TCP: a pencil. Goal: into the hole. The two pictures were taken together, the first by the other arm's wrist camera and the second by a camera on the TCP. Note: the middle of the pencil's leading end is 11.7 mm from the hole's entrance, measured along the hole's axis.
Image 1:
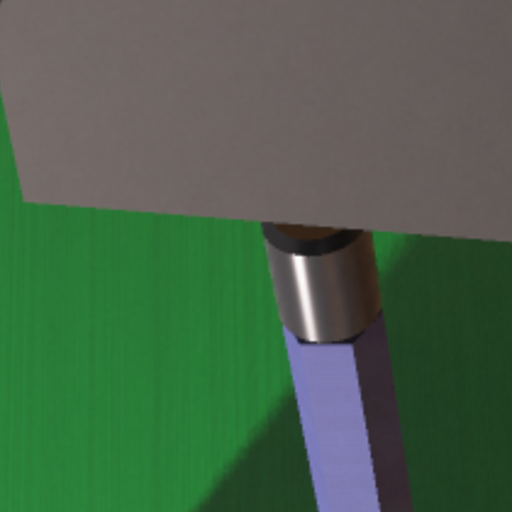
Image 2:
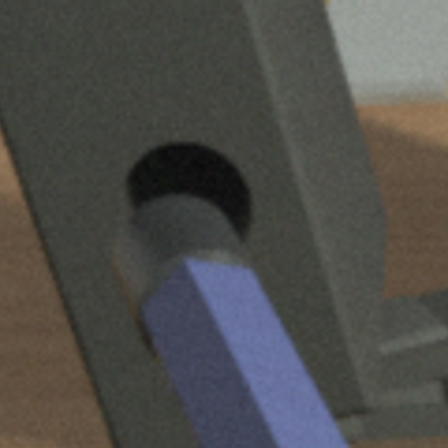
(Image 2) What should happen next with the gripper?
Swing the pencil's rear end 15.4° to the left, pivoting on its leading end. Then slide it straight in.
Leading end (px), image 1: [313, 209]
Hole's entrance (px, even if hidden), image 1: [313, 131]
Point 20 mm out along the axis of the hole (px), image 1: [314, 262]
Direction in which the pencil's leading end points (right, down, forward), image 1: [-0.14, -0.81, -0.57]
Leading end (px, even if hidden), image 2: [173, 253]
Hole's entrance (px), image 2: [186, 207]
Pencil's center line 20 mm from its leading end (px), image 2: [227, 362]
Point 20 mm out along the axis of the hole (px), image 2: [166, 288]
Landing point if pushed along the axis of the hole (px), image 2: [184, 207]
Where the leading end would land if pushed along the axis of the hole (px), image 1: [312, 130]

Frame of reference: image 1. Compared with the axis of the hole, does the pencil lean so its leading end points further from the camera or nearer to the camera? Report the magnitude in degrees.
Further, 13.8°
